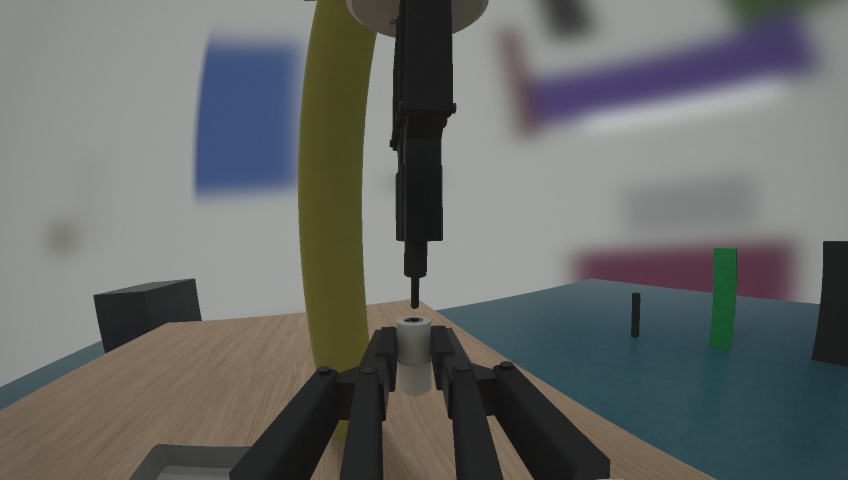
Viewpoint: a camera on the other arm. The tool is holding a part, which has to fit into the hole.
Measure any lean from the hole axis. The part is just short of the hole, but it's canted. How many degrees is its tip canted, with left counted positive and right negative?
+2°

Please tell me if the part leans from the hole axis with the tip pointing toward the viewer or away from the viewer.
Away

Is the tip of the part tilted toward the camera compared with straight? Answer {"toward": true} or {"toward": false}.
{"toward": false}

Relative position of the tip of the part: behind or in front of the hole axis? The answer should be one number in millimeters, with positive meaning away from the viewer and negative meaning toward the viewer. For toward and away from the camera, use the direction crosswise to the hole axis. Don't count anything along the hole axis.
+5.5

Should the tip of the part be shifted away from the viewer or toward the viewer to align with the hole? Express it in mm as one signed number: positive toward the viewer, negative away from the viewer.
+5.5

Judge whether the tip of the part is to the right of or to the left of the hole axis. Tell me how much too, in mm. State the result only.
Right, 0.7 mm

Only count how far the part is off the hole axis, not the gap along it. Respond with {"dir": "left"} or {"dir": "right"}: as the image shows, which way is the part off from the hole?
{"dir": "right"}
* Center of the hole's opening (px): [413, 320]
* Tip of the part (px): [414, 307]
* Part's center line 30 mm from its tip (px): [415, 249]
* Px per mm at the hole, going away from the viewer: 0.5
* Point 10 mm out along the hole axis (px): [413, 299]

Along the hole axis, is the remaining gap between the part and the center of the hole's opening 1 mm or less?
No
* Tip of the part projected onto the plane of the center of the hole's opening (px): [414, 317]
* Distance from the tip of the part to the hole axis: 5.6 mm
